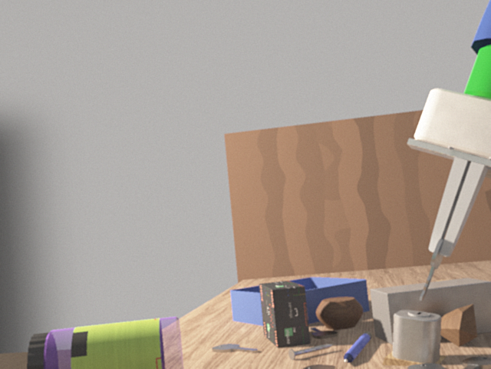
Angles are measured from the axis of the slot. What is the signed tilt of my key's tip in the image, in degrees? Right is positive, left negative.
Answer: -18°
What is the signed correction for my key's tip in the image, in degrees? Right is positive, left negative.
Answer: 18°
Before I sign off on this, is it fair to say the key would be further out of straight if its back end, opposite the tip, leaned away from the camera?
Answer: Yes
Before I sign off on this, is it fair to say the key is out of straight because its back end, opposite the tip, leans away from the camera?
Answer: Yes
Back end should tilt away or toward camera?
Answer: toward
